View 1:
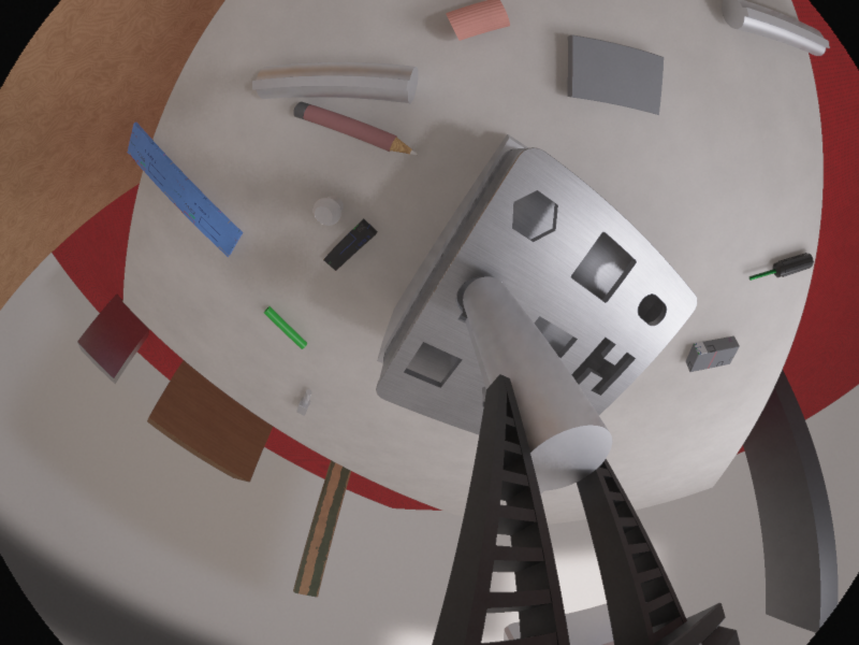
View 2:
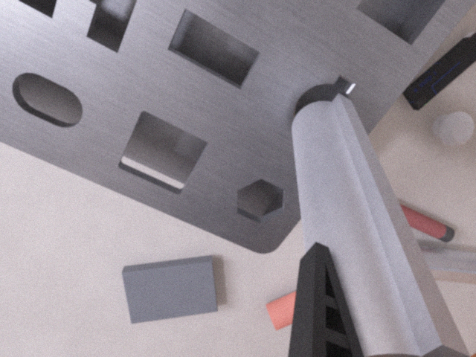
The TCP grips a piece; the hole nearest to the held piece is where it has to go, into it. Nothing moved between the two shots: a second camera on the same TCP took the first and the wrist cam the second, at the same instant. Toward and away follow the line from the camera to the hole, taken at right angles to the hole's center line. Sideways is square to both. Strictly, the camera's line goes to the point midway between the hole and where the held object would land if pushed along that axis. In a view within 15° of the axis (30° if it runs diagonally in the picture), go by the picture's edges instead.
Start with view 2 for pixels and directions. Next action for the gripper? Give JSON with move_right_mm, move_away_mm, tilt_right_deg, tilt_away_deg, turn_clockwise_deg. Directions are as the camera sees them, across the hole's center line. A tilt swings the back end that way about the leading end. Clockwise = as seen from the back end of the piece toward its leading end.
{"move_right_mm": 3.9, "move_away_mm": -2.0, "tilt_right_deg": 6, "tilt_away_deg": -2, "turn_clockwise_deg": 0}
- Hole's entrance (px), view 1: (479, 298)
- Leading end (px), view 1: (486, 299)
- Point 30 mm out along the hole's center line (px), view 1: (487, 327)
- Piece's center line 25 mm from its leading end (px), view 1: (496, 319)
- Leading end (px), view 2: (320, 127)
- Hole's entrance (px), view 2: (323, 113)
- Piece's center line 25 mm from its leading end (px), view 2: (328, 159)
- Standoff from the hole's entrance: 7.8 mm
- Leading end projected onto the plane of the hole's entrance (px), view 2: (317, 121)
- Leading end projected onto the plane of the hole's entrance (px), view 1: (484, 292)
